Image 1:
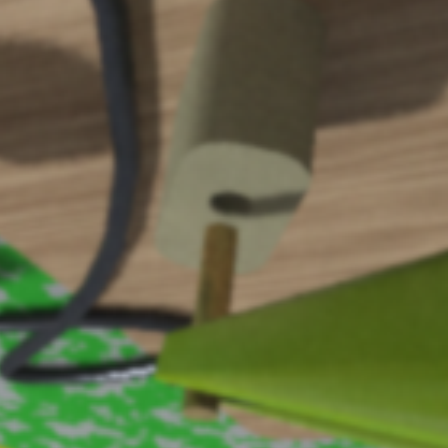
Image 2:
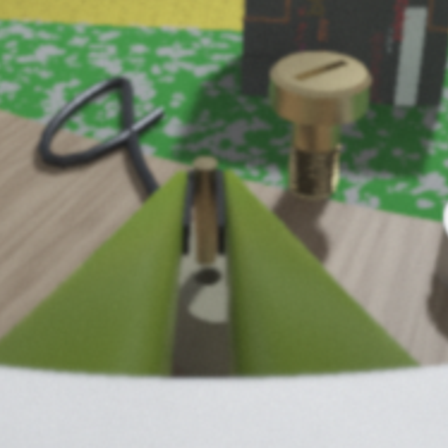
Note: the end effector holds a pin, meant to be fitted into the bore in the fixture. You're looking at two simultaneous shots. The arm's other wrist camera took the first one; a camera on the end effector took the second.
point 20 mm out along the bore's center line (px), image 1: (217, 311)
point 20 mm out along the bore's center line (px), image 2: (208, 221)
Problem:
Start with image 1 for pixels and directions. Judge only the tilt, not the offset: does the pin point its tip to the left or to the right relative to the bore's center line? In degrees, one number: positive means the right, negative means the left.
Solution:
-1
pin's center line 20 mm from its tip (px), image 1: (209, 338)
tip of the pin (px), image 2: (205, 259)
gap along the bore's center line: 3.9 mm
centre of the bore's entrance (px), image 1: (232, 205)
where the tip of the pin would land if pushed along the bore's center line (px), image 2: (205, 269)
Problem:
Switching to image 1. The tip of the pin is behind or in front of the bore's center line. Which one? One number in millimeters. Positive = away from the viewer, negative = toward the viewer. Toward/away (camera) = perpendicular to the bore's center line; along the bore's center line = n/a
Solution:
+2.8
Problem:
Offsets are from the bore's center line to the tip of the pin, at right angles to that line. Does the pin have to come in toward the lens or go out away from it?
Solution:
in
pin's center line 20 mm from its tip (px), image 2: (205, 203)
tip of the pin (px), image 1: (221, 231)
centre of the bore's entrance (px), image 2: (207, 275)
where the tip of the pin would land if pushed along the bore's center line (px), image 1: (224, 212)
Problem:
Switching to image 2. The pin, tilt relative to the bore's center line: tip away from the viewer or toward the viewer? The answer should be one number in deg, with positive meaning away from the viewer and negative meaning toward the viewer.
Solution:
+1
